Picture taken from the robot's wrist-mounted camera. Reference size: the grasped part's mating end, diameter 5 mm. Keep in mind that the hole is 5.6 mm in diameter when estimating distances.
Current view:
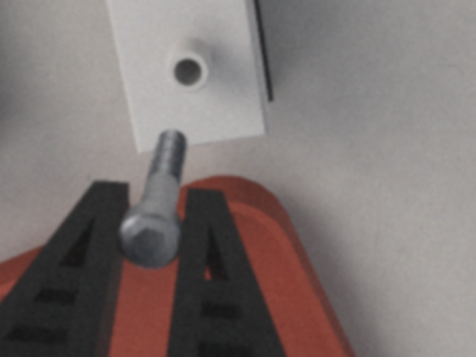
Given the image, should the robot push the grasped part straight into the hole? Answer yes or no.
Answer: Yes. It's lined up and straight, so slide it straight in.

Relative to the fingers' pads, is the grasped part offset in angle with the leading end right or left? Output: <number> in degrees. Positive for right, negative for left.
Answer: 0
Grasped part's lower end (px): [172, 143]
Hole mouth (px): [187, 72]
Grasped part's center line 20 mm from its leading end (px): [160, 193]
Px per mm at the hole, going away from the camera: 4.9
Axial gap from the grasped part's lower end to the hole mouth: 40.9 mm
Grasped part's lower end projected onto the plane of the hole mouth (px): [188, 73]
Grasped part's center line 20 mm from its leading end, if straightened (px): [160, 193]
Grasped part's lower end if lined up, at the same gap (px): [171, 142]
